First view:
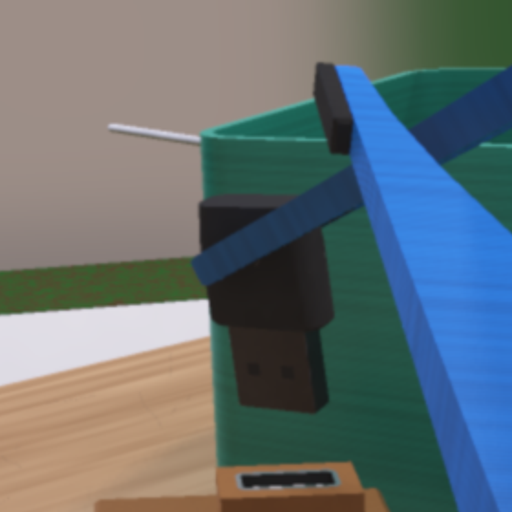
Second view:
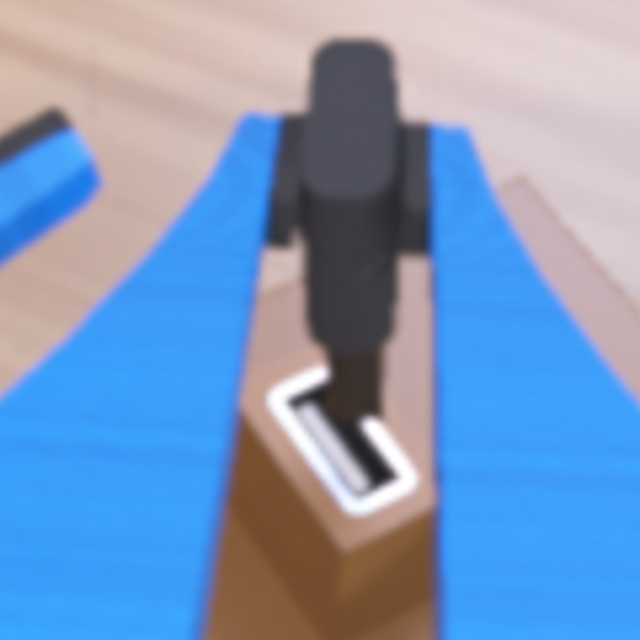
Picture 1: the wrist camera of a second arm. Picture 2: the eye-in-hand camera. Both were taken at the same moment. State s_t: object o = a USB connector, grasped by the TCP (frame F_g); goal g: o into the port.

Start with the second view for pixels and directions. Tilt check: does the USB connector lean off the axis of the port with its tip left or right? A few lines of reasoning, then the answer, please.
Tip at (358, 365)
20 mm back along its center line: (352, 199)
If it were straight, that would be at (378, 210)
The difference has a component of 26.6 px left
At about 13.34 px/mm, that's 26.6 / 13.34 = 2.0 mm
Its rear end leans asin(2.0 / 20) = 6° that way, so its tip points right
=> Right

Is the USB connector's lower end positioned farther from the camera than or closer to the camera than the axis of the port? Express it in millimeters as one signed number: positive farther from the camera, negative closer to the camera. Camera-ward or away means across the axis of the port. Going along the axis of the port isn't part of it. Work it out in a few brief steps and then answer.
The second view: tip at (358, 365), port at (341, 439)
The first view: tip at (284, 404), port at (287, 479)
Let g be the gap along the axis, d the offset away from the second view's camera, and s the offset to the right in the second view
s ≈ 0.6 mm
In the second view it looks 6.1 mm out along the axis: 0.56 g + 0.83 d = 6.1
In the first view it looks 10.0 mm out along the axis: 0.94 g + 0.19 d + 0.3 s = 10.0
Solving: g = 10.4 mm, d = 0.3 mm
=> 0.3

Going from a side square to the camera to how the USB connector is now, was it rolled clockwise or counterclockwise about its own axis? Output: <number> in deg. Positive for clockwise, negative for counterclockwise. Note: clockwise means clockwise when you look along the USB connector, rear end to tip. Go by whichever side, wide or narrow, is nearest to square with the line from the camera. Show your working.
Across its tip, its midline runs from (331, 365) to (386, 366)
Square to the camera, that would run from (331, 366) to (386, 364)
So it's rolled about 4° clockwise
=> 4

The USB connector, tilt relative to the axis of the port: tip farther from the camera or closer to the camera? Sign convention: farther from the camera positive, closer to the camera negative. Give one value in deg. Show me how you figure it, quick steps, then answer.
If it were straight, the USB connector would be seen about 36° from end-on
It's seen about 39° from end-on
Its rear end leans 39 - 36 = 3° farther from the camera, so its tip points closer to the camera
=> -3

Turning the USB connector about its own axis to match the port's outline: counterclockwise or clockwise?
Counterclockwise

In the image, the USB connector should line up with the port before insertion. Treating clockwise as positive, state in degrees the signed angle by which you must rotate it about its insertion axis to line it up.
-35°

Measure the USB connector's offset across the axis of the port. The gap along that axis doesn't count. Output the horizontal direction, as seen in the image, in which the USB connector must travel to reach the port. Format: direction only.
left

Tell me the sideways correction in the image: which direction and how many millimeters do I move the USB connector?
Left, 0.6 mm
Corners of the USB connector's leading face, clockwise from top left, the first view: (238, 406), (254, 394), (330, 402), (315, 415)
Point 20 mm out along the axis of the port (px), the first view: (280, 337)
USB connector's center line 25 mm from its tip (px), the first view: (259, 229)
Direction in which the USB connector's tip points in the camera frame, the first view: [0.15, 0.98, 0.12]
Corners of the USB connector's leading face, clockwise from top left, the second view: (335, 309), (388, 310), (383, 424), (327, 423)
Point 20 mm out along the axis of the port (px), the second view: (359, 297)
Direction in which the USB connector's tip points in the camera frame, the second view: [0.05, 0.71, 0.70]
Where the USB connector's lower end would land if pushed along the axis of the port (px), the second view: (349, 436)
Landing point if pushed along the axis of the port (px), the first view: (287, 477)
